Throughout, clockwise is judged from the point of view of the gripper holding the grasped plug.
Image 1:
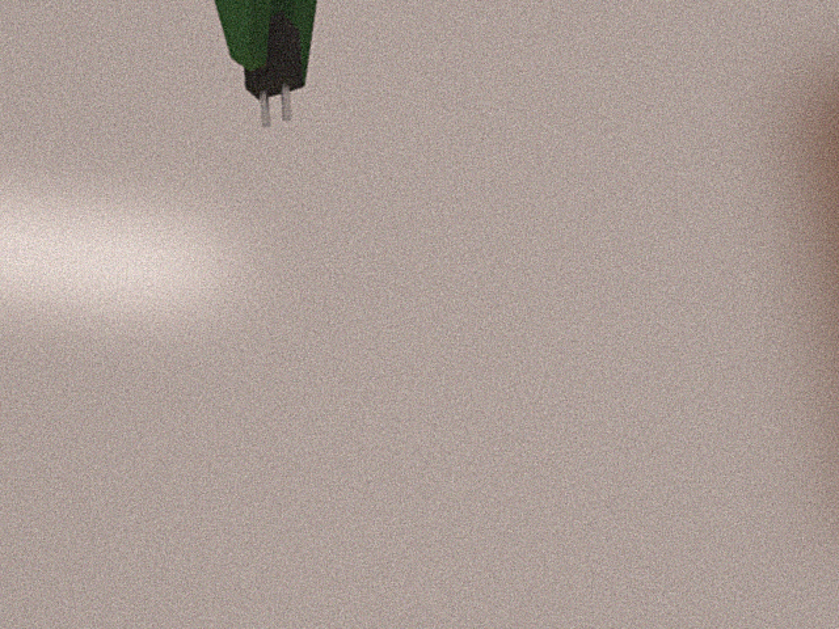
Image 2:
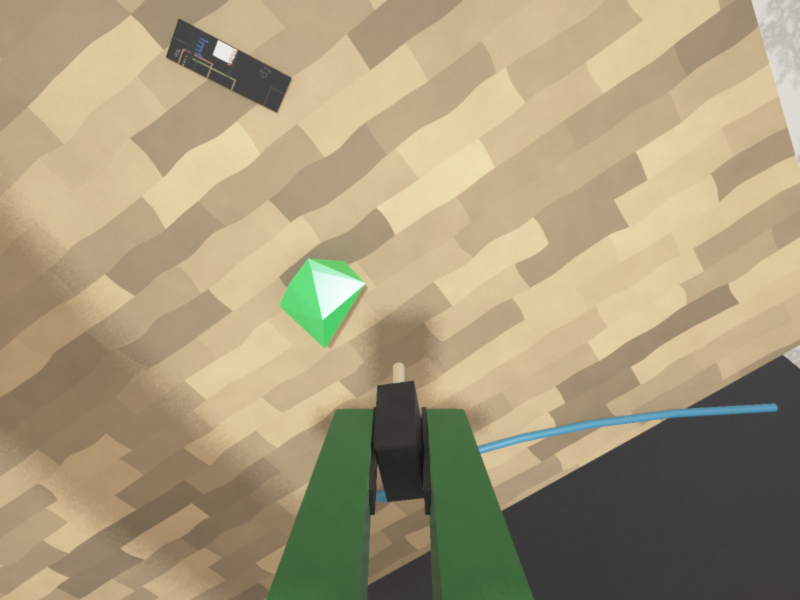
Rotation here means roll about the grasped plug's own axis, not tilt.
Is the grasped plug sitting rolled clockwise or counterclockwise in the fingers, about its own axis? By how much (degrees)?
9 deg counterclockwise
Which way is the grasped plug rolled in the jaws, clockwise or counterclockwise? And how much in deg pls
9 deg counterclockwise
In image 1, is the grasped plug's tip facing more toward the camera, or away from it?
toward
